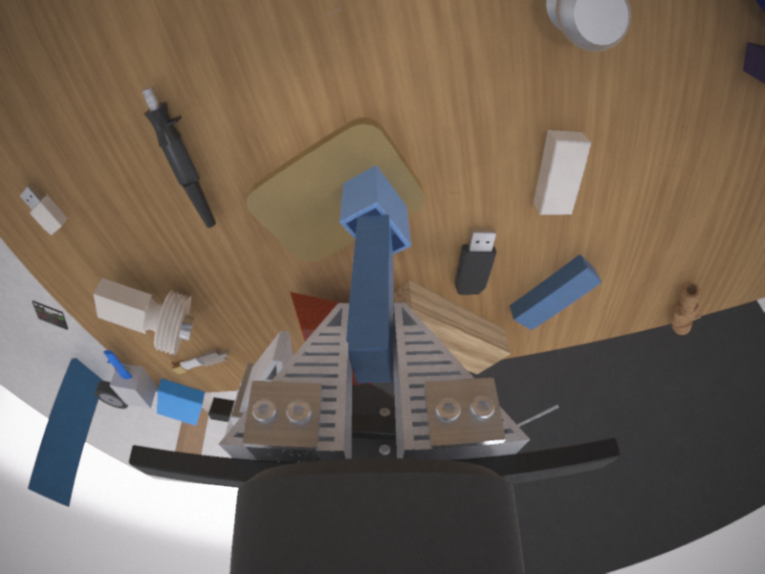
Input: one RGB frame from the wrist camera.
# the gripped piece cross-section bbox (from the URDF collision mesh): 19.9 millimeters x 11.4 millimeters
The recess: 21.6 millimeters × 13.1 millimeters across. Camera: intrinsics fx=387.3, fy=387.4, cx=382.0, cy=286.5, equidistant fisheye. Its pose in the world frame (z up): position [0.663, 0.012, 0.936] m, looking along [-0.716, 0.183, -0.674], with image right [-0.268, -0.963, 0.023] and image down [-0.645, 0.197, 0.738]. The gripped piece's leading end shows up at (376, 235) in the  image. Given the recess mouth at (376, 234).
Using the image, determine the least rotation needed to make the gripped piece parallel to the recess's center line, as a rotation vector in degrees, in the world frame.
[2, 1, 0]
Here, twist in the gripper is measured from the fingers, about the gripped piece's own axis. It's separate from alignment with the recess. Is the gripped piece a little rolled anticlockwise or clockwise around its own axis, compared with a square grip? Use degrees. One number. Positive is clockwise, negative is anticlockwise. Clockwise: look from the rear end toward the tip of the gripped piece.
-6
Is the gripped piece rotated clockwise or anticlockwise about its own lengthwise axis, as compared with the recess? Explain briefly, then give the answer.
Across its tip, its midline runs from (363, 236) to (389, 234)
Matched to the recess, that would run from (365, 240) to (387, 230)
So it's rolled about 26° clockwise
Answer: Clockwise
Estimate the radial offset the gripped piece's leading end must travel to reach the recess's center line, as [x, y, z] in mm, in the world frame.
[-0.2, -0.1, 0.0]
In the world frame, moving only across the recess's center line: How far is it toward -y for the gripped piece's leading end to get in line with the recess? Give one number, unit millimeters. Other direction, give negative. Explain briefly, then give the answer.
Move to the right ≈ 0.1 mm, along [-0.27, -0.96, 0.00]
Move further from the camera ≈ 0.2 mm, along [-0.96, 0.27, 0.00]
y: 0.1 × -0.96 + 0.2 × 0.27 = 0.0 mm
Answer: 0.0
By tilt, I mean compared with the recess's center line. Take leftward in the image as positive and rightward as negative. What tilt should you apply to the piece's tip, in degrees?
2°
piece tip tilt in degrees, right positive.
2
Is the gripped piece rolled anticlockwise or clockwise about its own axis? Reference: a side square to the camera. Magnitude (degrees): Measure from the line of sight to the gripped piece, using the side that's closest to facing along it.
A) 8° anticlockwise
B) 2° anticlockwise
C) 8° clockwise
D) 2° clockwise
A
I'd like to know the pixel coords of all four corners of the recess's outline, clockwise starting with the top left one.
(345, 223), (375, 207), (405, 245), (377, 259)
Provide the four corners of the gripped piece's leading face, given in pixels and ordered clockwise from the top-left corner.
(359, 217), (387, 215), (391, 252), (366, 253)
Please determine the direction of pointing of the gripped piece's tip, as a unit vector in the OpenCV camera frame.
[0.01, -0.75, 0.66]
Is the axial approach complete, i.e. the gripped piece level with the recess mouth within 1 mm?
Yes
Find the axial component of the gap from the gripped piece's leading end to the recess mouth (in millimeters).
0.5
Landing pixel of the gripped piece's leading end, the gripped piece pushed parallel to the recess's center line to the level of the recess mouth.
(376, 234)
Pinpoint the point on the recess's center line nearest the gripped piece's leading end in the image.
(376, 235)
